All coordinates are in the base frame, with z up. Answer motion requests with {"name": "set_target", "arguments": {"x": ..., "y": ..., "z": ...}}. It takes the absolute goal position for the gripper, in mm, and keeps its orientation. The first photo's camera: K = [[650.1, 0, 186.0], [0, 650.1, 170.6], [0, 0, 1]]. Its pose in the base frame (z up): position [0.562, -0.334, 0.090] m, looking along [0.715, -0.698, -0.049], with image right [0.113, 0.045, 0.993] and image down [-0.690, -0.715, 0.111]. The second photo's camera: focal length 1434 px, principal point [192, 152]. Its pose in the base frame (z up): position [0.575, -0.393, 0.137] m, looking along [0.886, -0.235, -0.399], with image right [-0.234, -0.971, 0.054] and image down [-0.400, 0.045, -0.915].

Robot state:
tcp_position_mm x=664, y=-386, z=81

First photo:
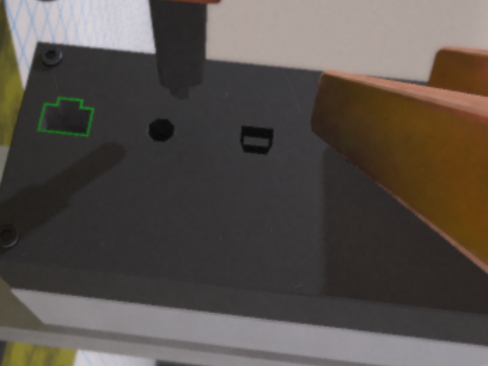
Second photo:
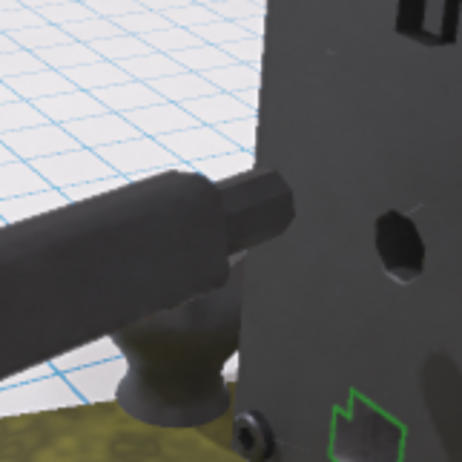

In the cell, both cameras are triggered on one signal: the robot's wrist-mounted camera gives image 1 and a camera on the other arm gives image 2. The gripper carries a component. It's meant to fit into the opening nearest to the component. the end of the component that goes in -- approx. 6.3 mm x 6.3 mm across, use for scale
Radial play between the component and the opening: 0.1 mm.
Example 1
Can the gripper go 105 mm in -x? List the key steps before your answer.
Now at x=664, y=-386, z=81
Move by x=-105, y=0, z=0
x: 664 - 105 = 559
y: -386 + 0 = -386
z: 81 + 0 = 81
So: {"name": "set_target", "arguments": {"x": 559, "y": -386, "z": 81}}
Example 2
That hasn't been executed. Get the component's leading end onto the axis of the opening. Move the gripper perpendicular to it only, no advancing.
{"name": "set_target", "arguments": {"x": 658, "y": -388, "z": 76}}
